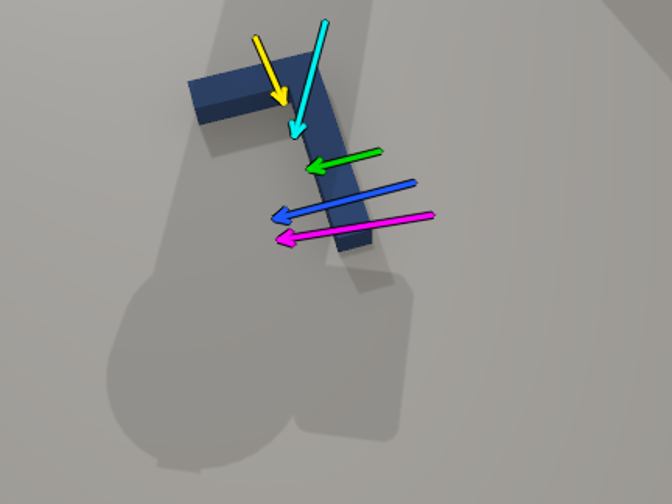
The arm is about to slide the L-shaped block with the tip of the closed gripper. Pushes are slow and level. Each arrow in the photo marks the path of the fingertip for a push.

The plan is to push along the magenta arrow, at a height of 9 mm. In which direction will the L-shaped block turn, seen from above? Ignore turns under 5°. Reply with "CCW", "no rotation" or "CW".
CW
